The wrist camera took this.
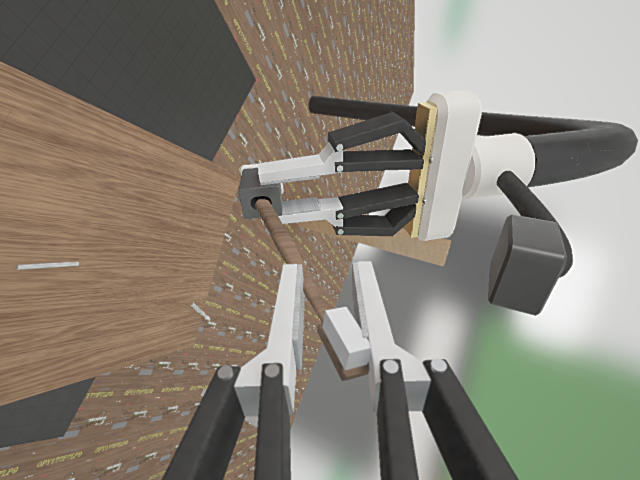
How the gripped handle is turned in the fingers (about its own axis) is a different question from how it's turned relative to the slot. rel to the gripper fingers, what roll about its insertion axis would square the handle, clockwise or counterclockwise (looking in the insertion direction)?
counterclockwise
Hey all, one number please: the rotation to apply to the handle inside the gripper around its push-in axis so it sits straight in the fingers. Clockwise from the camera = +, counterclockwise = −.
-11°
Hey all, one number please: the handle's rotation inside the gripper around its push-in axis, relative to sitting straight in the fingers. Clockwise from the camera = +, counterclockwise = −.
11°
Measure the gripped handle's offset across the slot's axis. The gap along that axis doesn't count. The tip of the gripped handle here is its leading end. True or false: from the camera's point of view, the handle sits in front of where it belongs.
True
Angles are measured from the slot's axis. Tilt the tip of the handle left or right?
Right
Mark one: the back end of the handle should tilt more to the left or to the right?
left
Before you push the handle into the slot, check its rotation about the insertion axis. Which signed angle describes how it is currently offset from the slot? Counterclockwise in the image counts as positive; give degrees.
-11°
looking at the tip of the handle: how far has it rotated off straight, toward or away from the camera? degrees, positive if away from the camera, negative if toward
+4°
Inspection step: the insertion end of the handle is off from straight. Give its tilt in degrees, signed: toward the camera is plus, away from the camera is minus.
-4°
